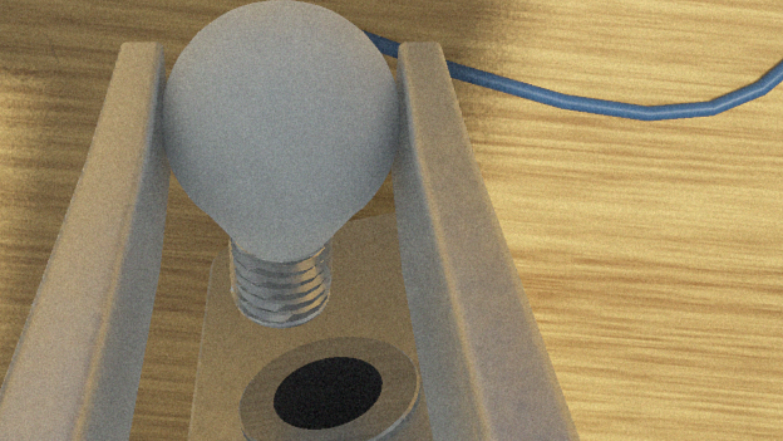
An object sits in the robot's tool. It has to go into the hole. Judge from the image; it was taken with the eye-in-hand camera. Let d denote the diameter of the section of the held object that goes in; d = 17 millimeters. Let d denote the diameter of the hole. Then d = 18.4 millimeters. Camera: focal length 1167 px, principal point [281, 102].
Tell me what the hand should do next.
Tilt the object's rear end 10 degrees left and 18 degrees farther from the camera, pivoting on its leading end. Move the object 3.2 mm right and 9.8 mm closer to the camera. Then slide it straight in.
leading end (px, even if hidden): [281, 291]
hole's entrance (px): [327, 391]
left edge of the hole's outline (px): [273, 406]
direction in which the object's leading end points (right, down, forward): [0.00, 0.77, 0.64]
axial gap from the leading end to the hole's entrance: 14.7 mm
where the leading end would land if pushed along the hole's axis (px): [300, 362]
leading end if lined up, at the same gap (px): [308, 318]
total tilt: 21 degrees
